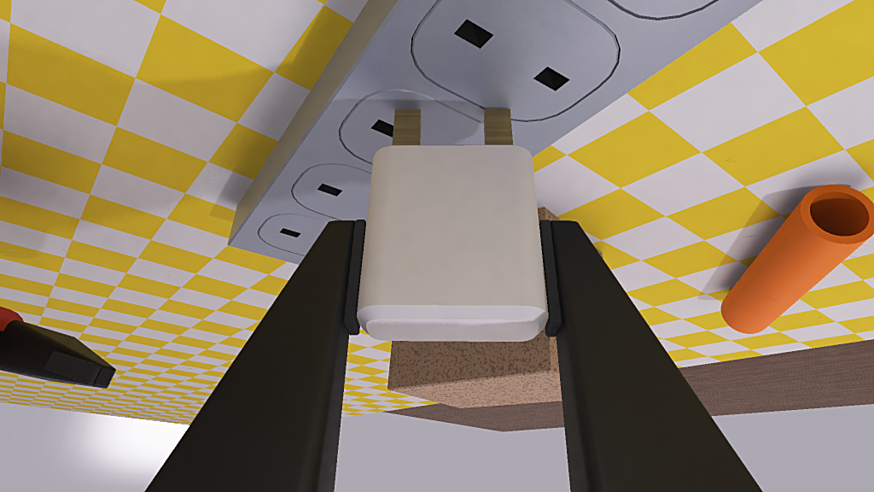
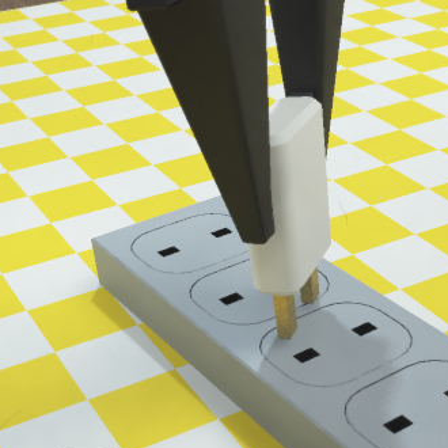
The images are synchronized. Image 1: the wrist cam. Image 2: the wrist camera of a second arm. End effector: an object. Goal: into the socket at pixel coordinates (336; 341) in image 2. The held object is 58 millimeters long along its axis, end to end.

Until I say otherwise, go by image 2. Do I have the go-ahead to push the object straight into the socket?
No. Swing the object's tail end 5.4° right and 4.2° towards the camera, pivoting on its tip. Turn it 34.4° clockwise, as seen from its tail end. Shift the object 11.1 mm right and 12.2 mm towards the camera. Then push it straight in.
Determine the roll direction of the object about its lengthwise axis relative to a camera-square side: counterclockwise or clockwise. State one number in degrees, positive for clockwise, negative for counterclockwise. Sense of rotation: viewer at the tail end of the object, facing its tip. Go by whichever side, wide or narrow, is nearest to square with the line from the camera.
21.2
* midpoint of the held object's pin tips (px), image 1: [452, 113]
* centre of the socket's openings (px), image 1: [421, 144]
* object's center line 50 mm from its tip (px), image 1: [452, 293]
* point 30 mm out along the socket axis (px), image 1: [413, 242]
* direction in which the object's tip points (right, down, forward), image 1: [0.02, -0.85, 0.53]
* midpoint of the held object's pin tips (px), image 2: [299, 316]
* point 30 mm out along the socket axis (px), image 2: [339, 248]
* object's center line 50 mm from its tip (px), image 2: [282, 147]
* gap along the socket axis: 0.9 mm
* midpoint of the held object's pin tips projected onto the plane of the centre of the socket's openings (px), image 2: [299, 318]
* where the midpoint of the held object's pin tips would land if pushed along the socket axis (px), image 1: [452, 110]
